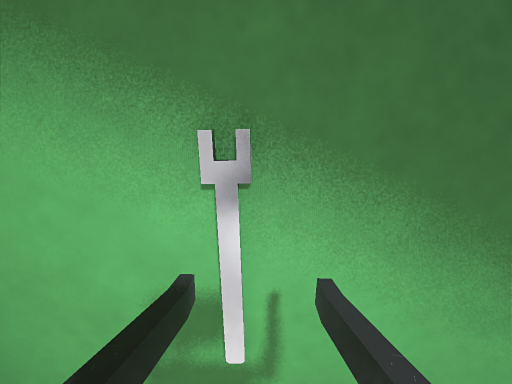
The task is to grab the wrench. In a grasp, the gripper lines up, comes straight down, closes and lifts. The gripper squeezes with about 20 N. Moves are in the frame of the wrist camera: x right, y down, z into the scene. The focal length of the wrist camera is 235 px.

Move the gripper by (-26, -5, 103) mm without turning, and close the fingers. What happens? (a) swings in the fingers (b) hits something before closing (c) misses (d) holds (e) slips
d
